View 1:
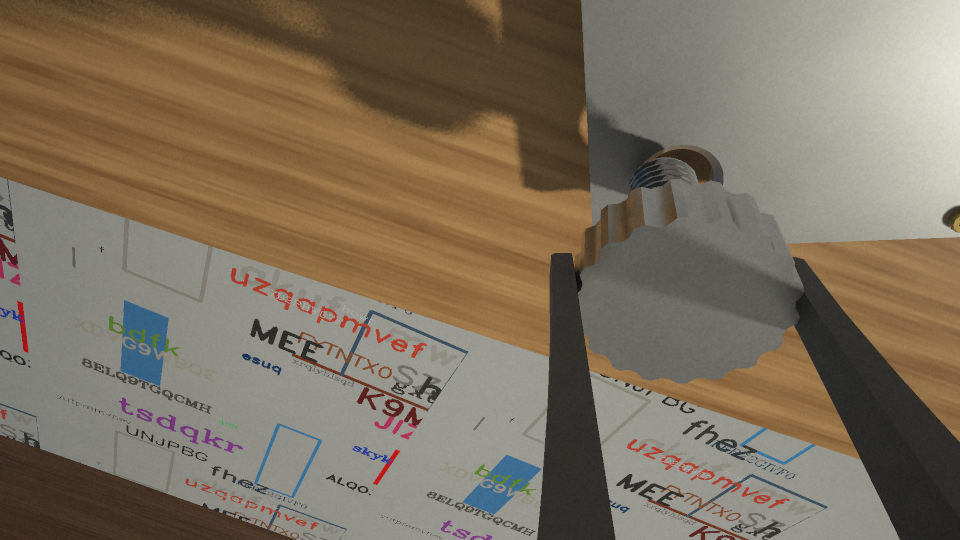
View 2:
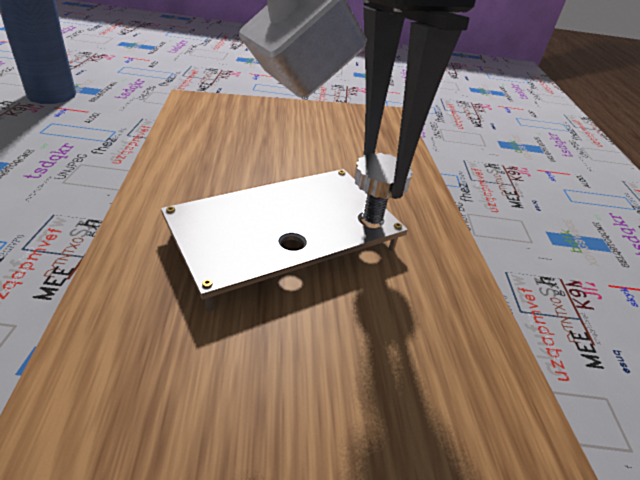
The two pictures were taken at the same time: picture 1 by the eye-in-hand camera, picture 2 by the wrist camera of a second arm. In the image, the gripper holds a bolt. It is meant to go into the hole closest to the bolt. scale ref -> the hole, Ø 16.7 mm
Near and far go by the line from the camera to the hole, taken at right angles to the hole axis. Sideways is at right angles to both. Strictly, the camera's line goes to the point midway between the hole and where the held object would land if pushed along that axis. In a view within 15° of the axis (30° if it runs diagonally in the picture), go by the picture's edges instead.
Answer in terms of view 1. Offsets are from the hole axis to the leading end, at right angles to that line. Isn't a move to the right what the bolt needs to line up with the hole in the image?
Yes

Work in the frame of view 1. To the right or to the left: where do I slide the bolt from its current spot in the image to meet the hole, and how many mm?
To the right, 3.8 mm

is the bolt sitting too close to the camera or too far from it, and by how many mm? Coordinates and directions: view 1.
too close to the camera, 3.5 mm
